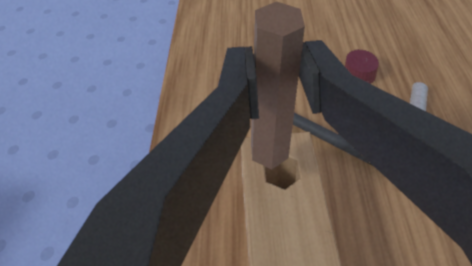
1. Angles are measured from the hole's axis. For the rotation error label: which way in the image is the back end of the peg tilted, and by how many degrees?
Right, 2°

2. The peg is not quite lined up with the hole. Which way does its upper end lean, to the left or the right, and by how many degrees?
To the right, 2°

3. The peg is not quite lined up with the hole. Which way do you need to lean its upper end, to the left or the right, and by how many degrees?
To the left, 2°

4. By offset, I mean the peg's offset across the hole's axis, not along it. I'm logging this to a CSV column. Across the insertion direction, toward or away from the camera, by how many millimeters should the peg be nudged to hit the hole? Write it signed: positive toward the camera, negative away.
-2

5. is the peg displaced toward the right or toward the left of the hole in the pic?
toward the left

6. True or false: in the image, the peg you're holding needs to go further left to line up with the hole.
False
